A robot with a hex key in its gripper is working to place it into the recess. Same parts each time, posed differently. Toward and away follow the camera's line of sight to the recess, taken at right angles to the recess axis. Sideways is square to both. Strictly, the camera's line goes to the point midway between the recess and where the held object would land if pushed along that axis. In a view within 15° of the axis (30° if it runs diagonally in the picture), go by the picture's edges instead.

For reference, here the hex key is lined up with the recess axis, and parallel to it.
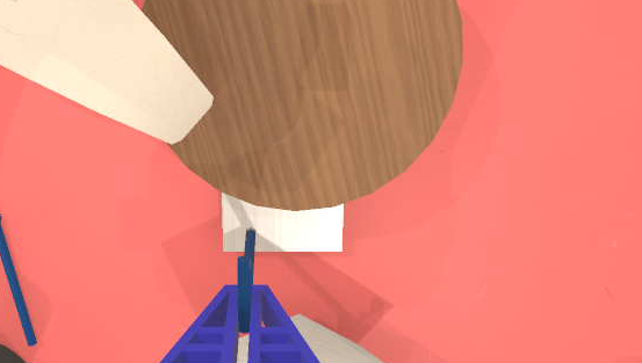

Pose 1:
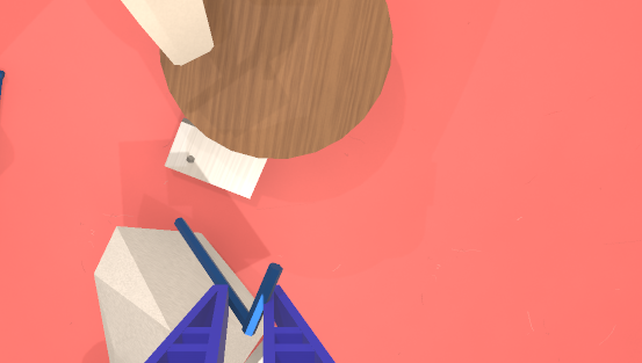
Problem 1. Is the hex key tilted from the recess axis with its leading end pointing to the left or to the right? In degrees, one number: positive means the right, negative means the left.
-30
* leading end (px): [179, 221]
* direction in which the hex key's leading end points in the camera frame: [-0.47, -0.42, 0.77]

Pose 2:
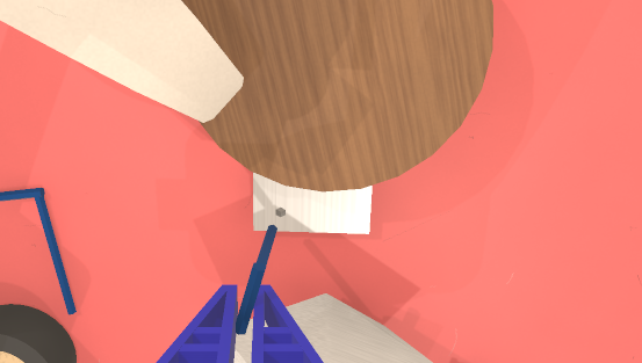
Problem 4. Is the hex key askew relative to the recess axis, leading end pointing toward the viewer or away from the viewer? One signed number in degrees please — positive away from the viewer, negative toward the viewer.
-2
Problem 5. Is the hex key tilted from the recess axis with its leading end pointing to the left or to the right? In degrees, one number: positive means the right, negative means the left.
5
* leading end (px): [272, 228]
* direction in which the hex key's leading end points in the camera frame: [0.16, -0.35, 0.92]

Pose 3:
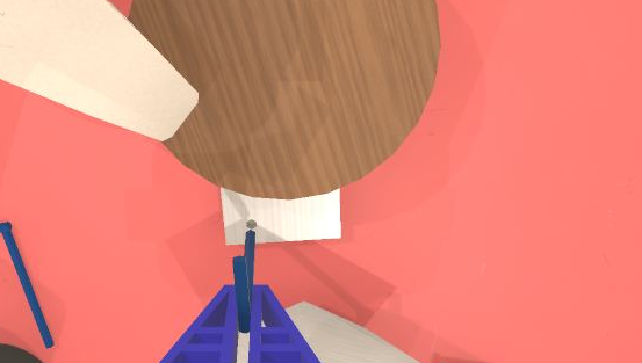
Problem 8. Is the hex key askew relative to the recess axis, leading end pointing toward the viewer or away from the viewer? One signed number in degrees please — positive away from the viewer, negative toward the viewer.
0
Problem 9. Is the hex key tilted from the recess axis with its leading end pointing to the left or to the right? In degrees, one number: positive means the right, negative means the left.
0
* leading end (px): [250, 234]
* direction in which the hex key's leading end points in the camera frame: [0.00, -0.30, 0.95]

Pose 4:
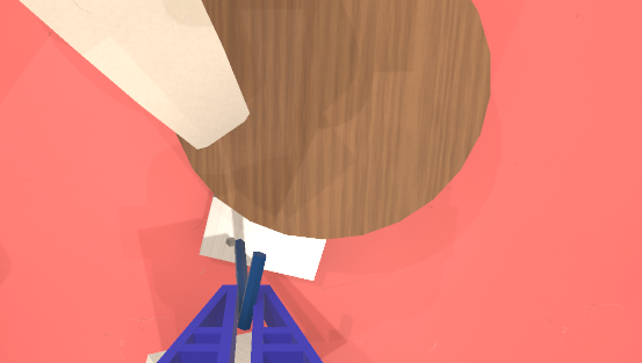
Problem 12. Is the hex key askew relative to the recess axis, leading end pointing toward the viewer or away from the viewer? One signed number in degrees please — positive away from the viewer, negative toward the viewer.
5
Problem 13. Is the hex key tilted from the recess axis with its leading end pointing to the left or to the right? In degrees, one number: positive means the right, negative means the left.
-4
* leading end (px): [239, 243]
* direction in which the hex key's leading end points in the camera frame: [-0.08, -0.22, 0.97]

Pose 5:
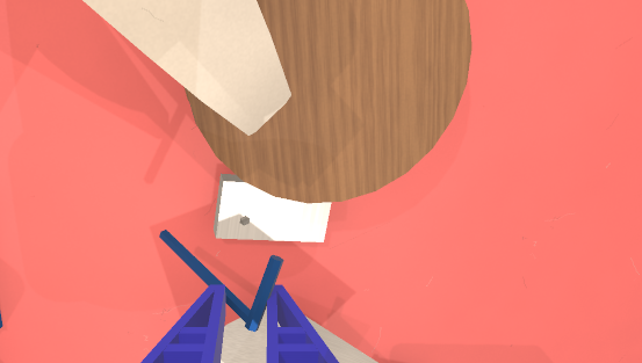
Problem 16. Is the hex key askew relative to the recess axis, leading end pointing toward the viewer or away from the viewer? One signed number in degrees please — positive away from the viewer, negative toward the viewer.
-8
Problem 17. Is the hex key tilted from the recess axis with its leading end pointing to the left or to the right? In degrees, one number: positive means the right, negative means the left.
-22
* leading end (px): [163, 234]
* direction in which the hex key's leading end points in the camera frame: [-0.58, -0.33, 0.75]

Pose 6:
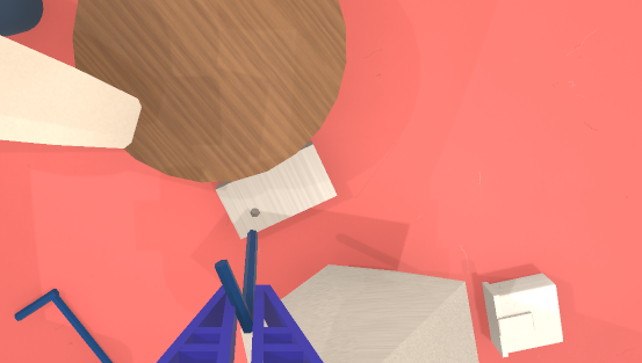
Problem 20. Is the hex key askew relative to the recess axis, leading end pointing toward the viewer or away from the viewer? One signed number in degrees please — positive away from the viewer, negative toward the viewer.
-6
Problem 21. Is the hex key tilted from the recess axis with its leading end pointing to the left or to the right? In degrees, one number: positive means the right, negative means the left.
0
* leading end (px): [252, 233]
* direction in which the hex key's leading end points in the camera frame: [0.00, -0.30, 0.95]

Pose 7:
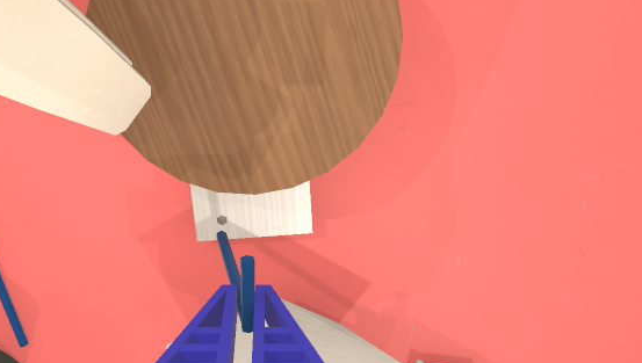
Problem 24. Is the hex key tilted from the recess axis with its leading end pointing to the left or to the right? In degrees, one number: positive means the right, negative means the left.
-12
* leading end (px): [221, 235]
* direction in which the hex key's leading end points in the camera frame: [-0.21, -0.30, 0.93]
